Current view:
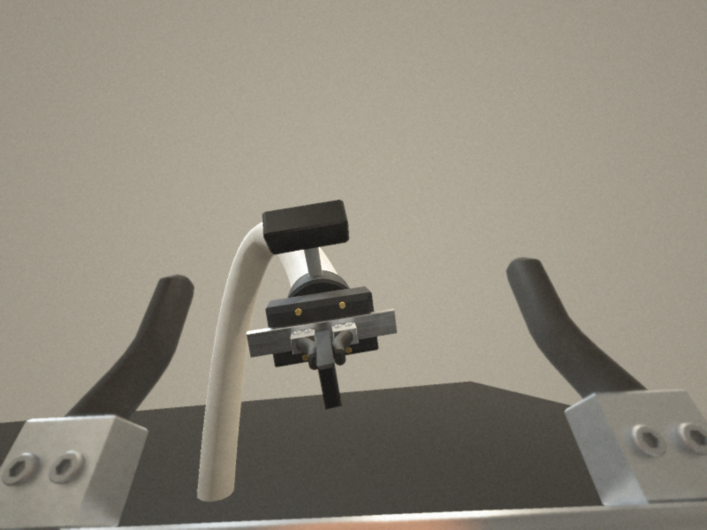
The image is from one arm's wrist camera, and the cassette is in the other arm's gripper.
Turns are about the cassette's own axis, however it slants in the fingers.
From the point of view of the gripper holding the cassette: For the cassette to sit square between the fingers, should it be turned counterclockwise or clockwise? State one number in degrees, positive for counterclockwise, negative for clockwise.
2
